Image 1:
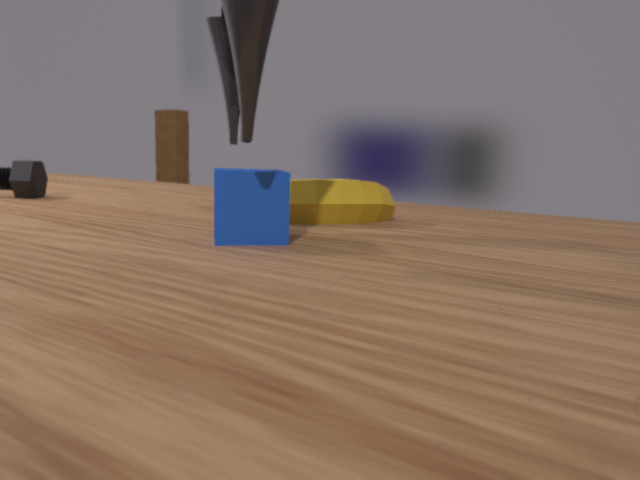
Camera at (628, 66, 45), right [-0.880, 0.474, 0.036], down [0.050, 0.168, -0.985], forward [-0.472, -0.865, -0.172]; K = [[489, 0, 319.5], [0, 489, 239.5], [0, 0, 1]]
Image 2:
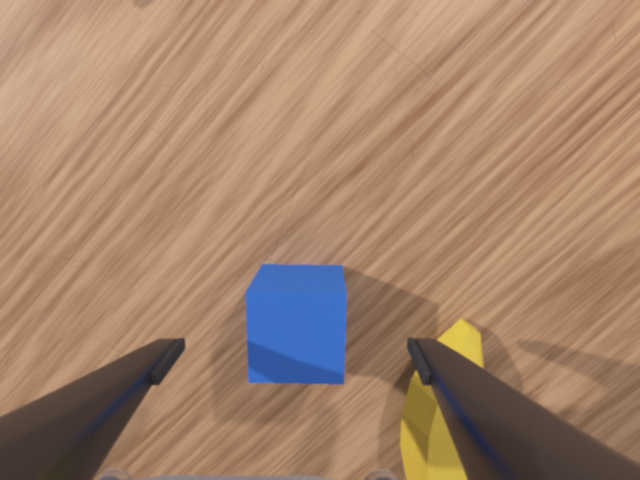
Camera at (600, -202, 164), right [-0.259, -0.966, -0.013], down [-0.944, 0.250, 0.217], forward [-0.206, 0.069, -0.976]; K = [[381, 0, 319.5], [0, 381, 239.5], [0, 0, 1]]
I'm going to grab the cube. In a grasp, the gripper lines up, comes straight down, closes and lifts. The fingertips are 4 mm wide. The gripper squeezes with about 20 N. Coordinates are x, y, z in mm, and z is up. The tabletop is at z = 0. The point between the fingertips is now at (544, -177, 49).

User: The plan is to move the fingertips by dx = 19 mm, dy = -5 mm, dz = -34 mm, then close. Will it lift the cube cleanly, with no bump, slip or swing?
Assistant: No.
